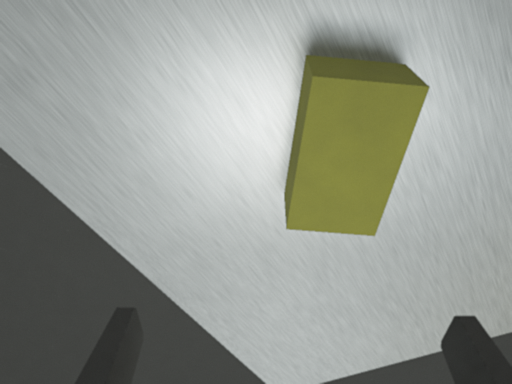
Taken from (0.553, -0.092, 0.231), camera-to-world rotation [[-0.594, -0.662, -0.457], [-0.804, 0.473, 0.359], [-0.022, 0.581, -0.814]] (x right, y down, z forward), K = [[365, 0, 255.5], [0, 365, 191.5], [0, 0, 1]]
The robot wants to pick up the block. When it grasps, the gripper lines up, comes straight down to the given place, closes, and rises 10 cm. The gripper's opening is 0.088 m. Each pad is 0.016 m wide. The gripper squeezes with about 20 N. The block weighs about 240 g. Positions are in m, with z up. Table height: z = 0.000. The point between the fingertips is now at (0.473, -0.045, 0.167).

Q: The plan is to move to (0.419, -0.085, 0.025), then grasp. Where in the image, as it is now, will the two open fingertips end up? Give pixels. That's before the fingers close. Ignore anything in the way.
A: (309, 148) and (448, 150)

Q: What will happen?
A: A finger hits the block on the way in.

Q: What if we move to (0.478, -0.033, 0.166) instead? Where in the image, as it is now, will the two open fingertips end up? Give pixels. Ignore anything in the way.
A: (101, 324) and (400, 331)

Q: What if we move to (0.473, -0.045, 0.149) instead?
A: (155, 273) and (424, 279)
